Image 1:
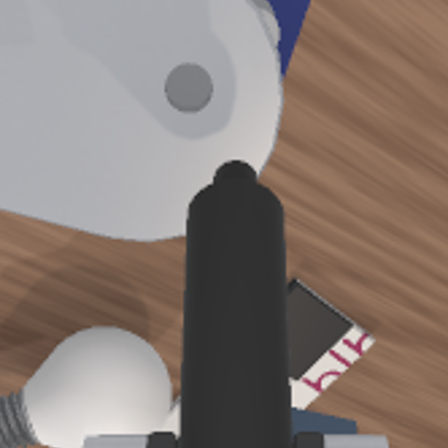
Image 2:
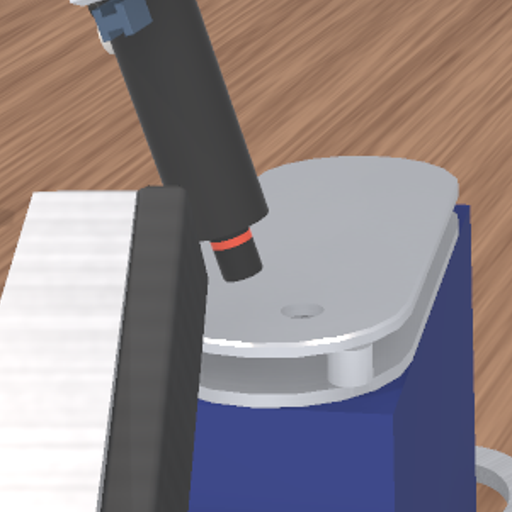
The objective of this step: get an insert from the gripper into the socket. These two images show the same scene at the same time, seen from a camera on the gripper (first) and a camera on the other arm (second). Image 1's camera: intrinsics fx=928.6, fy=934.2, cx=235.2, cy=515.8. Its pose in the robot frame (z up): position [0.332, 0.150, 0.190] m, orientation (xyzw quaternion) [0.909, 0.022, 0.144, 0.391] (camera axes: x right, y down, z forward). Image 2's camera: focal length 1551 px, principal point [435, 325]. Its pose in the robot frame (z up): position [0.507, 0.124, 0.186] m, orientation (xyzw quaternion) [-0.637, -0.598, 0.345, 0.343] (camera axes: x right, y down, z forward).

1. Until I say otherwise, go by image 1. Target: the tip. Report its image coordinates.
[235, 177]
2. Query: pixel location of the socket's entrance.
[188, 88]
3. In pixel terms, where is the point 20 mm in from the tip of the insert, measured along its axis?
[235, 328]
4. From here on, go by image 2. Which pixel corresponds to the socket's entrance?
[302, 310]
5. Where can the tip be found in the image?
[243, 274]
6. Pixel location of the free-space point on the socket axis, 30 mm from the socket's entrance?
[291, 45]
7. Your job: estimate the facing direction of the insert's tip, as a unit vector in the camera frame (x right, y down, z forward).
[0.28, 0.90, 0.33]
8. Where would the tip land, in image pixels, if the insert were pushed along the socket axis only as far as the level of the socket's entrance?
[246, 328]
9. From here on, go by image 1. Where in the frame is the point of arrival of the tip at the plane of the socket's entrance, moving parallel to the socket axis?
[231, 151]
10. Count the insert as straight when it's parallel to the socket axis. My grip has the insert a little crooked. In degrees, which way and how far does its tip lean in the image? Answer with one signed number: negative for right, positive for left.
-6°
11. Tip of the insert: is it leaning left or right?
Right.
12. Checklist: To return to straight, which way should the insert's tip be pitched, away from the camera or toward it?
The tip should be pitched 15° away from the camera.
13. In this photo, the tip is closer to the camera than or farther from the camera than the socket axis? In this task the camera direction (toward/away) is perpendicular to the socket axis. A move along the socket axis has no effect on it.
farther
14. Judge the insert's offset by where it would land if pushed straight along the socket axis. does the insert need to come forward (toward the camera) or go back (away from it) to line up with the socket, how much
forward, 7 mm
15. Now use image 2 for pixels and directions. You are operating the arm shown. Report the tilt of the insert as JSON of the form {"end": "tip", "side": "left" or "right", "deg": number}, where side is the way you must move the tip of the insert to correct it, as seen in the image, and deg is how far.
{"end": "tip", "side": "left", "deg": 16}
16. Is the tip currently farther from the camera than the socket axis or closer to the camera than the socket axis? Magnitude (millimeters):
5 mm closer
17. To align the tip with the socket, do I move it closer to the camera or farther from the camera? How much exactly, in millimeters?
5 mm farther
